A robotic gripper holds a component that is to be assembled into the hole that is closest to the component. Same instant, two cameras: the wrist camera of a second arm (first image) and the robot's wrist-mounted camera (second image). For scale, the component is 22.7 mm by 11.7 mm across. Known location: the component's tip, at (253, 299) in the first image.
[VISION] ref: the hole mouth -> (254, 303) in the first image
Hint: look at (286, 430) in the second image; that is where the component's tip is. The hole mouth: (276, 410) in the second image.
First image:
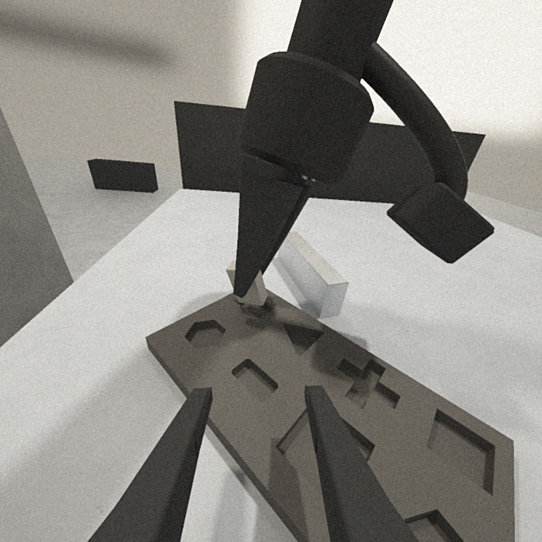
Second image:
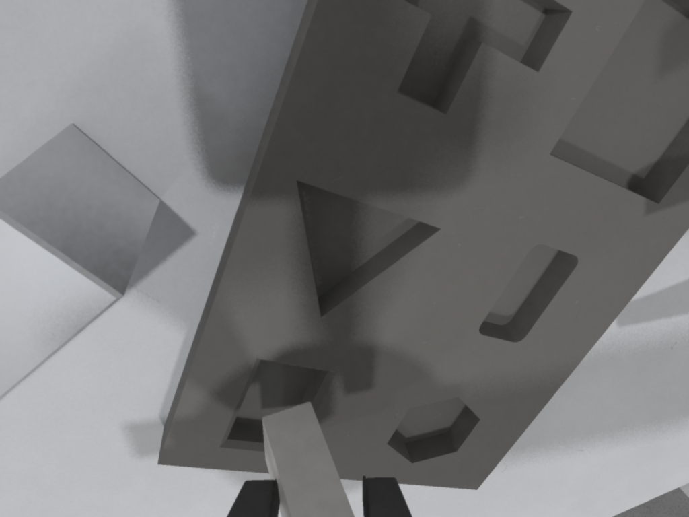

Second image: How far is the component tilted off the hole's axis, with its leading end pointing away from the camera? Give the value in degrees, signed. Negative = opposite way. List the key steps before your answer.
Leading end at (286, 430)
10 mm back along its center line: (298, 468)
If it were straight, that would be at (290, 465)
The difference has a component of 6.0 px away from the camera
At about 2.67 px/mm, that's 6.0 / 2.67 = 2.2 mm
Its rear end leans asin(2.2 / 10) = 13° that way, so its leading end points towards the camera
So: -13
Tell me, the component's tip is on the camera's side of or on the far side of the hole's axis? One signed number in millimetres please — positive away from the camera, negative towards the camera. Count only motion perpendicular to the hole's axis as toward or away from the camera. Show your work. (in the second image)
The second image: leading end at (286, 430), hole at (276, 410)
The first image: leading end at (253, 299), hole at (254, 303)
Let g be the gap along the axis, d the offset away from the second image's camera, and s the offset to the right in the second image
s ≈ 1.8 mm
In the second image it looks 5.1 mm out along the axis: 0.75 g + 0.66 d - 0.01 s = 5.1
In the first image it looks -1.5 mm across the axis (right is positive): -0.94 d - 0.34 s = -1.5
Solving: g = 6.0 mm, d = 0.9 mm
So: 0.9
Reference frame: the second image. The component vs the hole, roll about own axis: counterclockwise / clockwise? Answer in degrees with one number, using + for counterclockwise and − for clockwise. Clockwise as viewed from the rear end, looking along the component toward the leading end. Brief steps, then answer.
Across its leading end, its midline runs from (265, 437) to (306, 423)
Matched to the hole, that would run from (266, 433) to (304, 428)
So it's rolled about 22° counterclockwise
So: 22
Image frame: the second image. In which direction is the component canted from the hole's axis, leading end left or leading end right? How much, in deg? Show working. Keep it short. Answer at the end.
Leading end at (286, 430)
10 mm back along its center line: (298, 468)
If it were straight, that would be at (290, 465)
The difference has a component of 8.3 px right
At about 4.31 px/mm, that's 8.3 / 4.31 = 1.9 mm
Its rear end leans asin(1.9 / 10) = 11° that way, so its leading end points left
So: 11 deg left
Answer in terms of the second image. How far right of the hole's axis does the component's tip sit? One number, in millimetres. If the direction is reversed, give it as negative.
1.8
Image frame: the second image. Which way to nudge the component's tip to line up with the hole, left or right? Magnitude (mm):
1.8 mm left
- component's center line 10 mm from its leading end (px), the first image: (250, 290)
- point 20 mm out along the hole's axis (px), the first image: (255, 285)
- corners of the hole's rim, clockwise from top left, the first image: (235, 300), (250, 292), (273, 307), (259, 317)
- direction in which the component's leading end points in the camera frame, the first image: [0.19, 0.78, 0.60]
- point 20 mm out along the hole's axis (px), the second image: (283, 480)
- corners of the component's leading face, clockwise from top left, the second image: (263, 416), (307, 401), (305, 443), (266, 456)
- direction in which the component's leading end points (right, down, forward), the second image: [-0.38, -0.65, 0.66]
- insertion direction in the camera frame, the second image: [-0.20, -0.50, 0.84]
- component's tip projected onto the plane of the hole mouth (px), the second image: (284, 411)
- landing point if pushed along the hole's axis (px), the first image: (252, 304)
